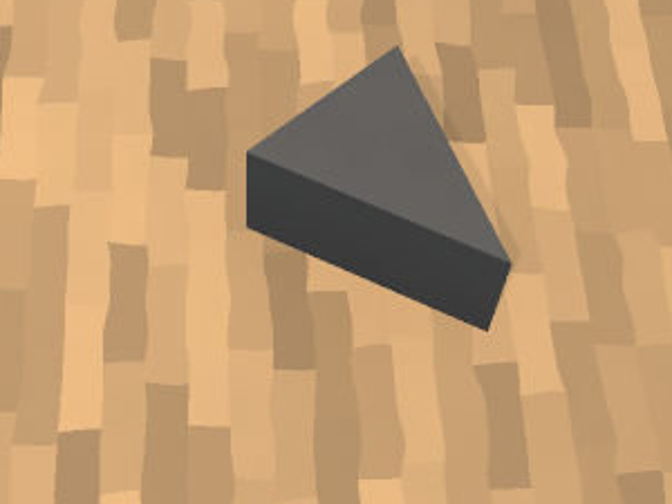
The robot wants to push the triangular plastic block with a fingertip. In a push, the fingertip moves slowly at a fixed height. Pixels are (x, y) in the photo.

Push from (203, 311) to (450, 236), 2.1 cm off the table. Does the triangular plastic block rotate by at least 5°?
Yes

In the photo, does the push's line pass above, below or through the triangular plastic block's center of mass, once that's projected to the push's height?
Below it

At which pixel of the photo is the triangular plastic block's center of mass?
(377, 189)
